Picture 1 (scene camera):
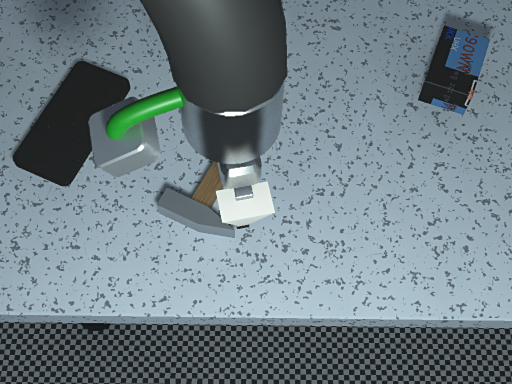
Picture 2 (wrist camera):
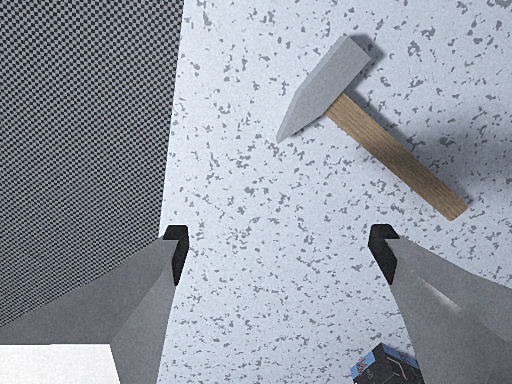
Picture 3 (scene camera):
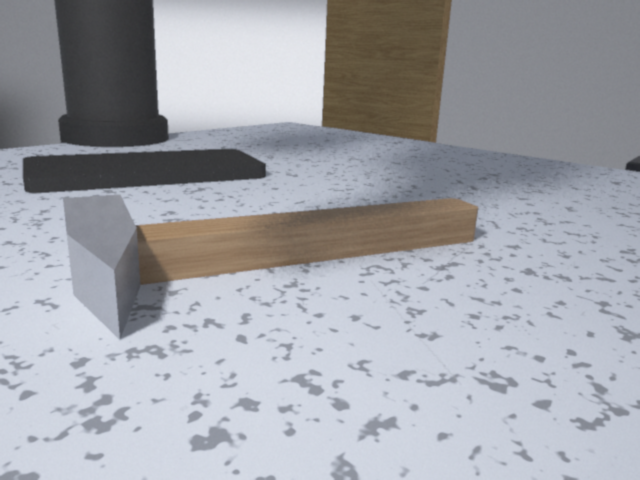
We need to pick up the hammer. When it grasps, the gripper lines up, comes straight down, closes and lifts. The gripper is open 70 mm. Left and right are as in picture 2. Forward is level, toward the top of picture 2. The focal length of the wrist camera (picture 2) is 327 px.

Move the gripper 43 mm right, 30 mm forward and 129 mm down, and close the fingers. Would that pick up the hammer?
Yes.

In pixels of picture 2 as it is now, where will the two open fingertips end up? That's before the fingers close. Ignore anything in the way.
(279, 98) and (378, 98)
